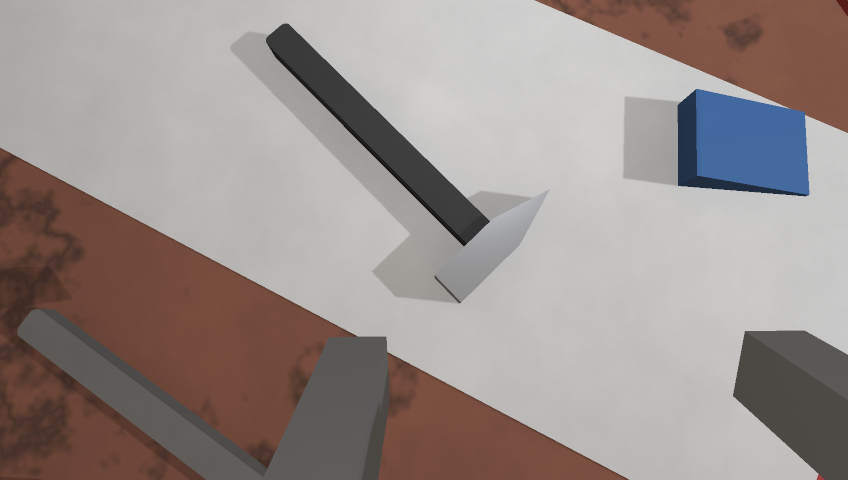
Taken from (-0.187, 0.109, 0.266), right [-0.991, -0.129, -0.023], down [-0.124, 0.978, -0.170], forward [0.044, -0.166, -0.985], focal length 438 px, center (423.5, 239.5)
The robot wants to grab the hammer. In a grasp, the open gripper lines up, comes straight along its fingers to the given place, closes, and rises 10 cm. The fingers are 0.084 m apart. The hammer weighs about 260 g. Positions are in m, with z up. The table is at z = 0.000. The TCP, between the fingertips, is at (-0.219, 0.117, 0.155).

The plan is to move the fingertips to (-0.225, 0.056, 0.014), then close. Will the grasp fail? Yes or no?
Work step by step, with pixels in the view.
Open fingertips: (438, 233) and (583, 231)
Their height above the table: 0.014 m
Way in: clear.
The fingers overlap it by 0.012 m from their tips.
They meet a corner or a slope.
That's too steep for friction to hold.
Answer: Yes

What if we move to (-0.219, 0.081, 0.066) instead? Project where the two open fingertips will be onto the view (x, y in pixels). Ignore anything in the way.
(419, 264) and (603, 260)

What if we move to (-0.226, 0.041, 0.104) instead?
(446, 154) and (664, 149)

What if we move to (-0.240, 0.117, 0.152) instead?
(472, 376) and (814, 372)

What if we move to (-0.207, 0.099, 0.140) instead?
(360, 291) and (654, 287)
